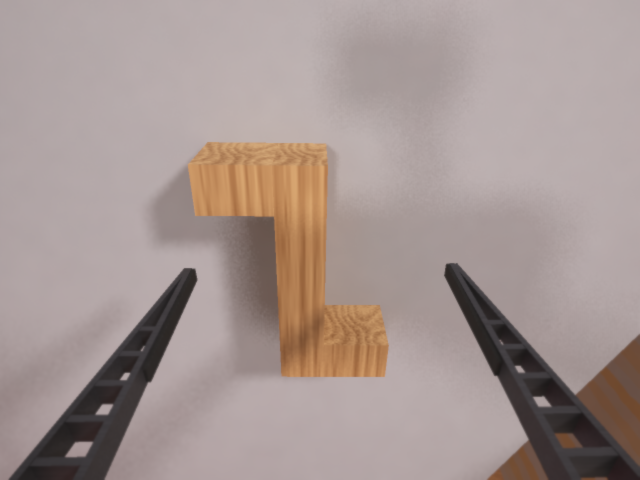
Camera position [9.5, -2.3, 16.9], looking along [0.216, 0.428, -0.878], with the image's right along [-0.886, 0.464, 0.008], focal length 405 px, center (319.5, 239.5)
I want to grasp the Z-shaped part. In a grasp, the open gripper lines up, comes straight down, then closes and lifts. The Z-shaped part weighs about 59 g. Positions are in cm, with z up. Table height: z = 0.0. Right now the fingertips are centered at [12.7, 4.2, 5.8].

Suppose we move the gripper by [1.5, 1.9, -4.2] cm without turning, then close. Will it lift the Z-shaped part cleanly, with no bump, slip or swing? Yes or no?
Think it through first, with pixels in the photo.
Open fingertips: [218, 265] and [399, 262]
Their height above the table: 1.5 cm
Way in: clear.
The fingers overlap it by 1.5 cm from their tips.
Width at the pads: 1.9 cm
Once gripped, the pads press on it head-on.
Weight: about 59 g
Center of mass: [302, 267], 0.2 cm horizontally from the middle of where it's gripped
The pads can hold that.
Answer: Yes

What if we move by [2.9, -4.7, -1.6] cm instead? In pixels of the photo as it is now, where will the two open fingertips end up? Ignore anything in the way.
[50, 175] and [298, 170]

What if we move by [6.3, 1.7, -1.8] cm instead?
[109, 338] and [303, 335]
